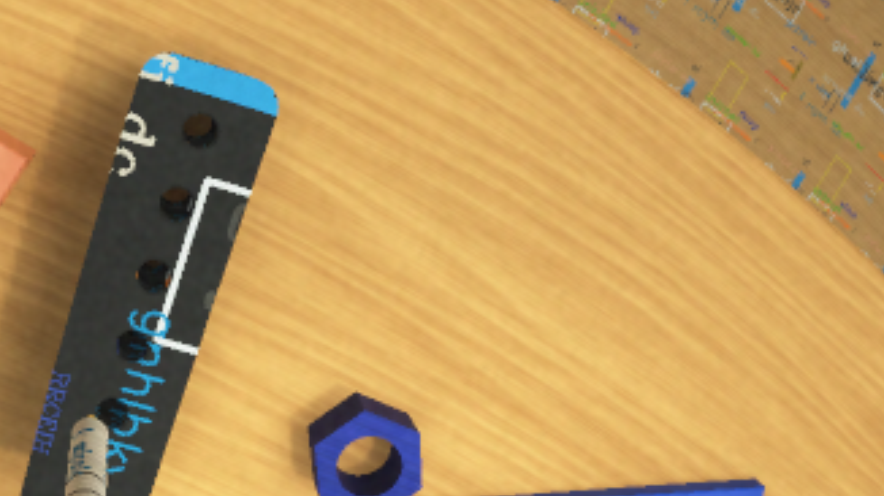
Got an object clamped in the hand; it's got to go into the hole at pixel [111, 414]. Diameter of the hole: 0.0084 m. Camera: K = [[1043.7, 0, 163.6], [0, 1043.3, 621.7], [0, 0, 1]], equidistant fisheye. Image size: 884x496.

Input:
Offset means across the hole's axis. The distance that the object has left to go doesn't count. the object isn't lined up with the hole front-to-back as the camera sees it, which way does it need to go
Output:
back, away from the camera

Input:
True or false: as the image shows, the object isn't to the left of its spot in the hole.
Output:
False

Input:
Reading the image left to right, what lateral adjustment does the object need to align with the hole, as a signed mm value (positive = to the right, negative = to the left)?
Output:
+5 mm

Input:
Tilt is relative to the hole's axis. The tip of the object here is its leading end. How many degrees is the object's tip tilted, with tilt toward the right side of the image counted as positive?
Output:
-2°
